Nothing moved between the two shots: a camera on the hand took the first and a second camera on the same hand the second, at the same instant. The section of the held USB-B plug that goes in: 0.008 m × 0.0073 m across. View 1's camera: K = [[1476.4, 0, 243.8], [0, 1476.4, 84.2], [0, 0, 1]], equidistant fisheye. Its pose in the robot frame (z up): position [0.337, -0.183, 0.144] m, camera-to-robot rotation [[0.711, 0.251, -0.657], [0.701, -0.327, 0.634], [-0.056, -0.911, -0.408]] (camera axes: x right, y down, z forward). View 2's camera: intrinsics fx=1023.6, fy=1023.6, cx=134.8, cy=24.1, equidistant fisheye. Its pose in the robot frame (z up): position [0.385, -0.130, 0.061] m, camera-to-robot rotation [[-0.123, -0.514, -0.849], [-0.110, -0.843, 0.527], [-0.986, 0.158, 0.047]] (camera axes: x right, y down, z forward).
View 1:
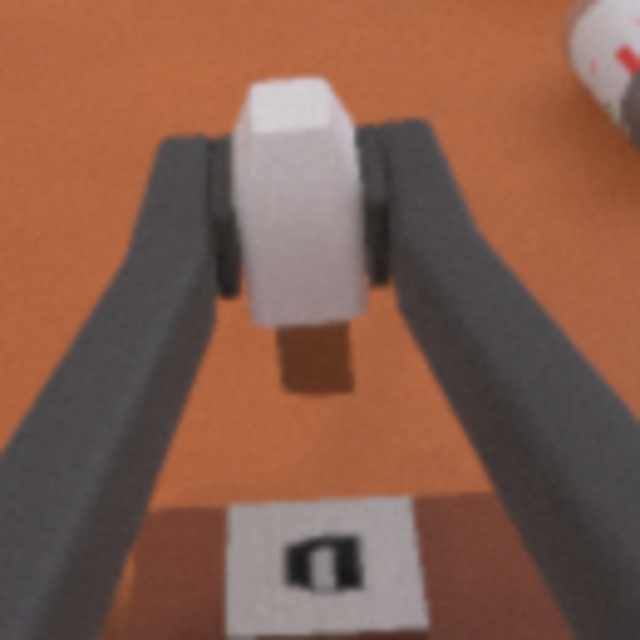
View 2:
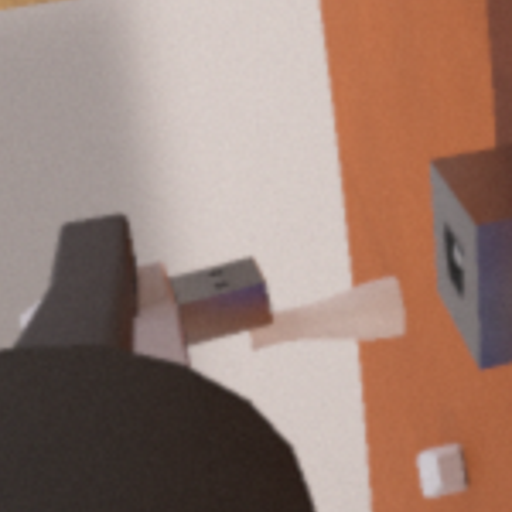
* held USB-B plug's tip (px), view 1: [317, 371]
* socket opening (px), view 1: [323, 563]
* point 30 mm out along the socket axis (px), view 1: [315, 345]
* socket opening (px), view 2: [454, 261]
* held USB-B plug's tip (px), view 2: [264, 291]
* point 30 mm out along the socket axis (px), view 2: [236, 300]
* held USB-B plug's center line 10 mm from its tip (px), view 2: [192, 310]
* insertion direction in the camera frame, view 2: [0.99, -0.16, -0.05]
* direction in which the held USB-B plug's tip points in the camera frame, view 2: [0.97, -0.24, 0.06]
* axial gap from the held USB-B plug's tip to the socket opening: 26.0 mm
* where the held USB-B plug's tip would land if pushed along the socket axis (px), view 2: [452, 257]
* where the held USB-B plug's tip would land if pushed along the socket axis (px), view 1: [323, 557]

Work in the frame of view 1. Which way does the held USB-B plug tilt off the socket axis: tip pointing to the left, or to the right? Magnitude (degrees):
right, 3°

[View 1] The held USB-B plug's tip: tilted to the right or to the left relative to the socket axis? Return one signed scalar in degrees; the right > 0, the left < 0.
3

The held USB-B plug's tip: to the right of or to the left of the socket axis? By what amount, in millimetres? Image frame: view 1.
right, 0.1 mm

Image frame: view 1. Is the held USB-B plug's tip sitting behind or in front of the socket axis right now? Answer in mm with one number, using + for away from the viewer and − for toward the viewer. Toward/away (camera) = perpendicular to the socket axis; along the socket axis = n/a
1.1

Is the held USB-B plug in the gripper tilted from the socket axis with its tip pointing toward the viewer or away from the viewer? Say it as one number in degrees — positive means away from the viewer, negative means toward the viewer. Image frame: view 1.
7

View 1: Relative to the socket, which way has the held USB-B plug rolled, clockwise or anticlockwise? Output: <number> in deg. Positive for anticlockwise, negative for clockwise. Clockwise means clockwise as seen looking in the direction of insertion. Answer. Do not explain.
0

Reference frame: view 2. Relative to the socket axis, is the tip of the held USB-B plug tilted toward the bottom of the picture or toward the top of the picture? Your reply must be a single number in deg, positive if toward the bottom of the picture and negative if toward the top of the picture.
-6

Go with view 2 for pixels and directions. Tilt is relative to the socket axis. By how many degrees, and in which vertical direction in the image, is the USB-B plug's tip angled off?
6° up
